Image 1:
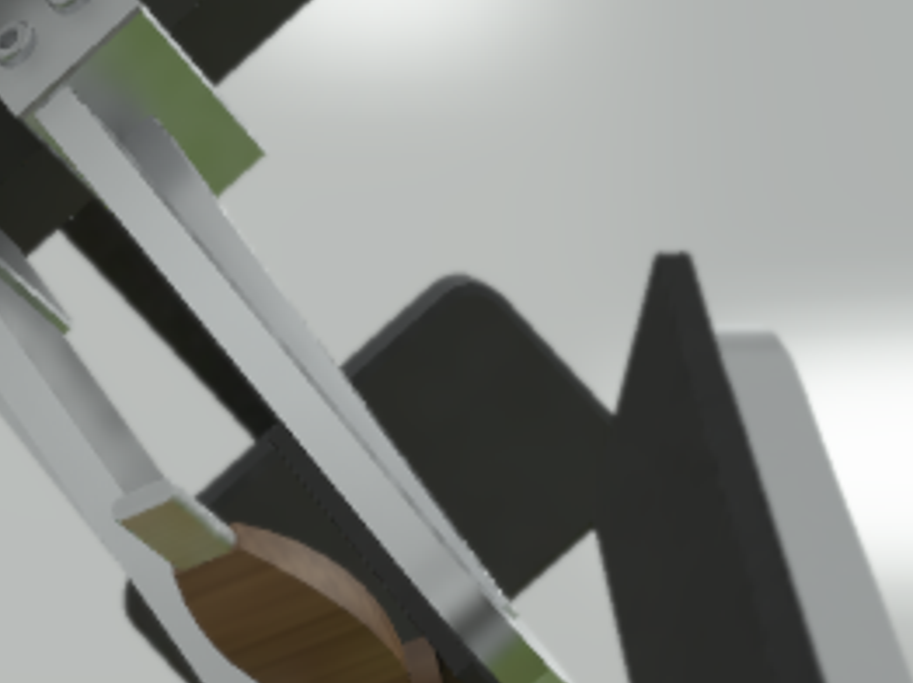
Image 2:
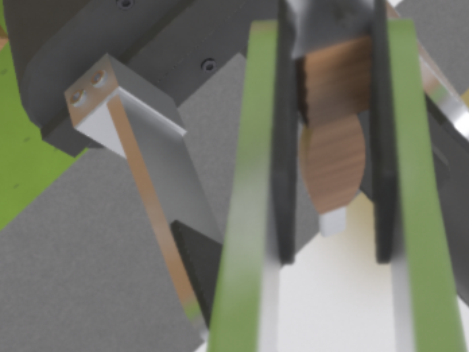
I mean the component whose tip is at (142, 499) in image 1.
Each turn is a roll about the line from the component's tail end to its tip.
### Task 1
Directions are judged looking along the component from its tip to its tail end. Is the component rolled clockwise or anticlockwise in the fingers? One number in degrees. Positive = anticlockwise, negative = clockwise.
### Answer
-22
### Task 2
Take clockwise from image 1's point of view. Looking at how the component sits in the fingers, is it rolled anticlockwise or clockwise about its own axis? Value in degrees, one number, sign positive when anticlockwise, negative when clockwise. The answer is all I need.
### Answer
-22
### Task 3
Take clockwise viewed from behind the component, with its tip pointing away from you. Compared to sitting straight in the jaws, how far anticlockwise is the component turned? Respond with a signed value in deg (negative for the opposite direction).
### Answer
+22
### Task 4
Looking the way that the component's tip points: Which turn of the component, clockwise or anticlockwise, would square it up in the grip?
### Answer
clockwise
